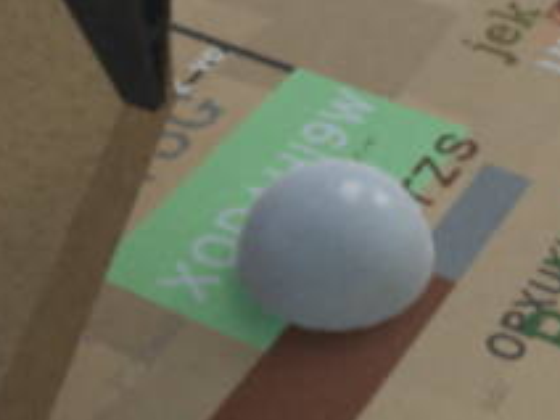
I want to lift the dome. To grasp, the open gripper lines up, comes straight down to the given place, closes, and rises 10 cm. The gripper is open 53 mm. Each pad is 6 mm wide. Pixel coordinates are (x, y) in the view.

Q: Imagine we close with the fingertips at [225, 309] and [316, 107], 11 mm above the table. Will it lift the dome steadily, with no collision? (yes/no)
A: no
